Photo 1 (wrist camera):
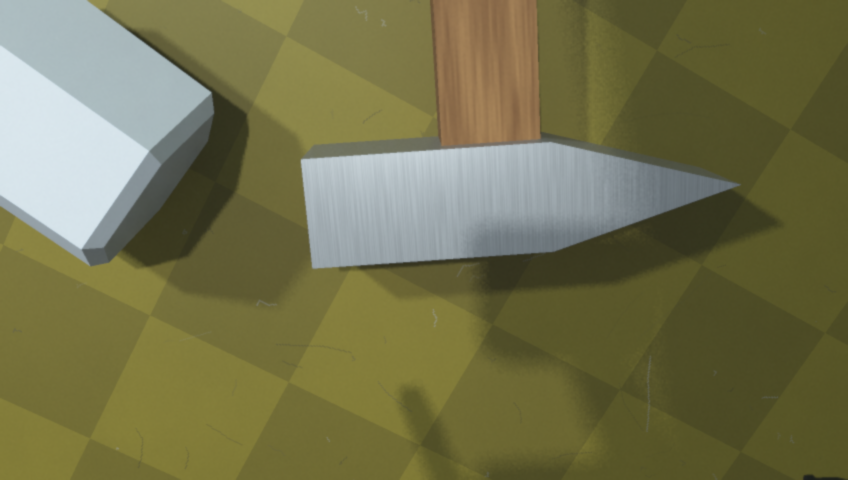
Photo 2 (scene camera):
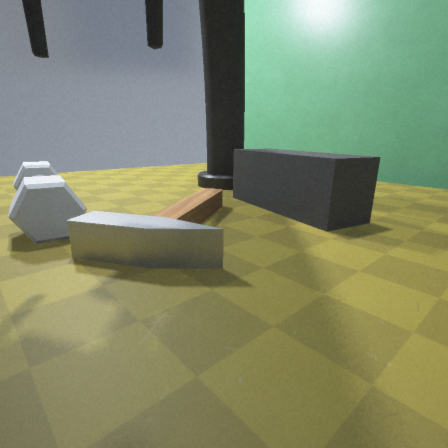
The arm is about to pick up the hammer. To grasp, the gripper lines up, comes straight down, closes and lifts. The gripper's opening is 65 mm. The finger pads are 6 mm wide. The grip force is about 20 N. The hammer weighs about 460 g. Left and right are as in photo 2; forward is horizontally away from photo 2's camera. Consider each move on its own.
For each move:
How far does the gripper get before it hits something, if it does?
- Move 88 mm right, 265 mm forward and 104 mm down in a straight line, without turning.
About 212 mm
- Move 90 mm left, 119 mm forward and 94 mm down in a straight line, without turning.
About 160 mm
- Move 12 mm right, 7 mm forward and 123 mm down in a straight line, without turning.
About 94 mm
